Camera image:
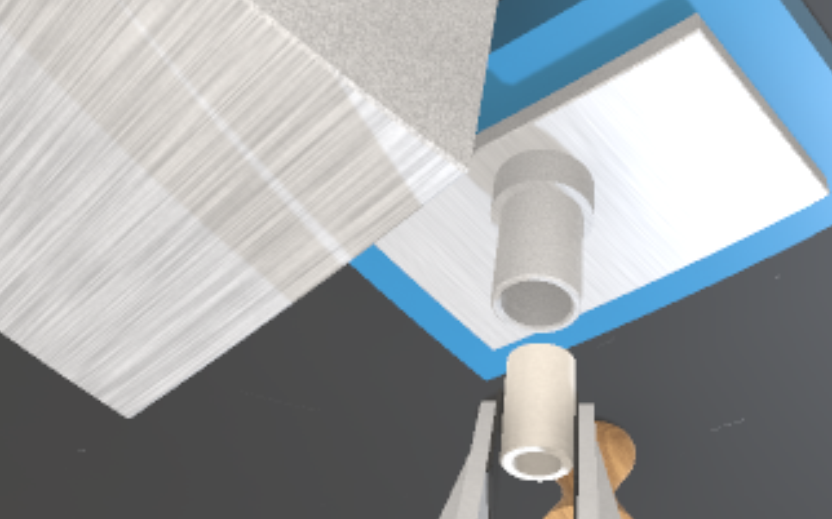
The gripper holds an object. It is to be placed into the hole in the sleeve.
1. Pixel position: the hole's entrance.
(536, 306)

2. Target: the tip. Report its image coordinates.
(541, 363)

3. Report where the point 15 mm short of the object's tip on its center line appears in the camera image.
(538, 433)

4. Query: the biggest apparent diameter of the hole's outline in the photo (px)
72 px

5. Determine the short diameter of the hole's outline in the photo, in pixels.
46 px

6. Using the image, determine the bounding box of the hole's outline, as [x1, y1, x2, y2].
[500, 282, 571, 328]

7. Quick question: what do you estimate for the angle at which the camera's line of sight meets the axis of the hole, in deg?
48 degrees

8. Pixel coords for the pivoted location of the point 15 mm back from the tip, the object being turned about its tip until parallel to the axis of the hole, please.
(537, 431)

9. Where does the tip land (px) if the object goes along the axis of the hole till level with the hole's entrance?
(544, 313)

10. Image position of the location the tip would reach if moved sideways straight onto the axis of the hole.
(532, 355)

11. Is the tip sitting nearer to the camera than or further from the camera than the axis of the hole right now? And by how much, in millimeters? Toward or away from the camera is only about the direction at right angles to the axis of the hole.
further, 1.9 mm

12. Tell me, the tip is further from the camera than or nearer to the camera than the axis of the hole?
further
